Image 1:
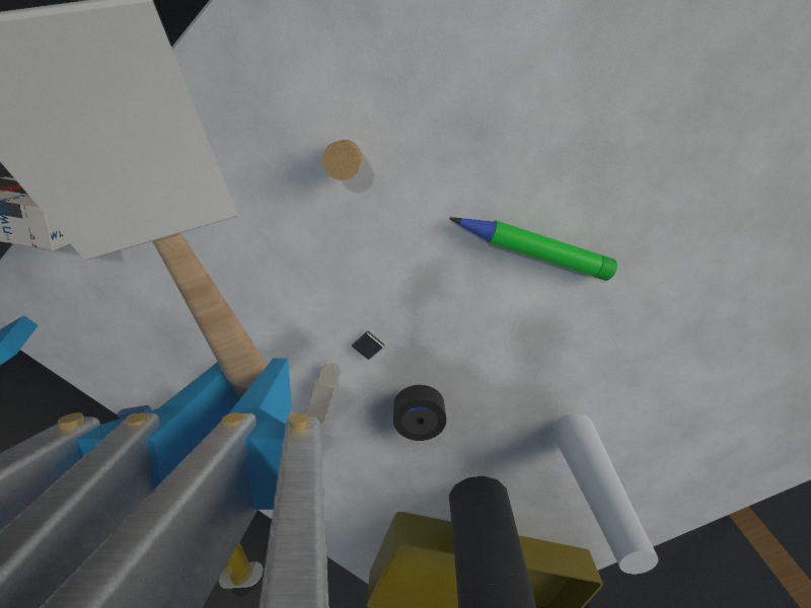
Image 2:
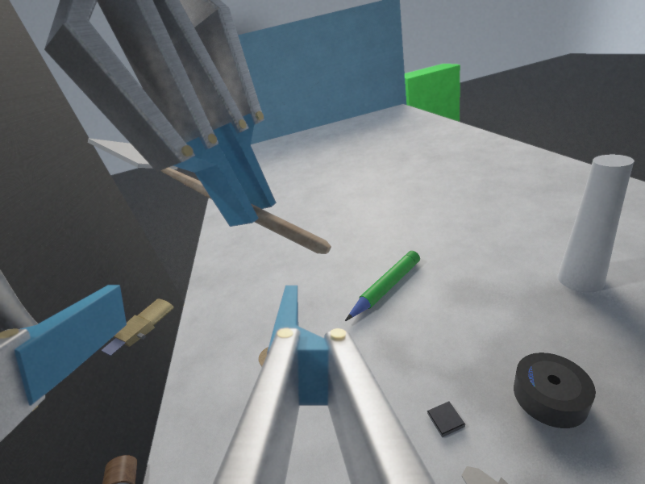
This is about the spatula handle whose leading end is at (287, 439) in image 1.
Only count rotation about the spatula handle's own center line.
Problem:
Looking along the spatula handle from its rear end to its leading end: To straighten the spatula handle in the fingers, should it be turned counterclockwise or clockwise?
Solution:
Clockwise
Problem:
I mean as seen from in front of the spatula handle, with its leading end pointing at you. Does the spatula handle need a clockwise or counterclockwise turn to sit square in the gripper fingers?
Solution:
Counterclockwise
